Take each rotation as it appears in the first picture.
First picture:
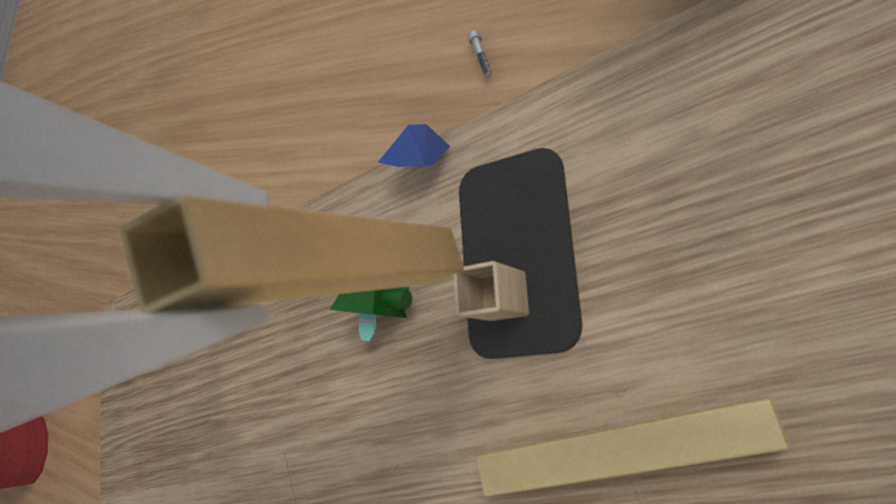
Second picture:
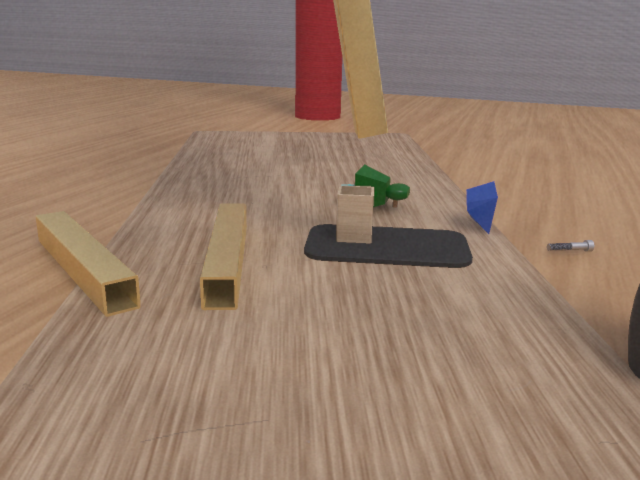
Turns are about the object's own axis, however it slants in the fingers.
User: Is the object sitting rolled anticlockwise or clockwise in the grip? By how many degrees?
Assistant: anticlockwise, 20 degrees
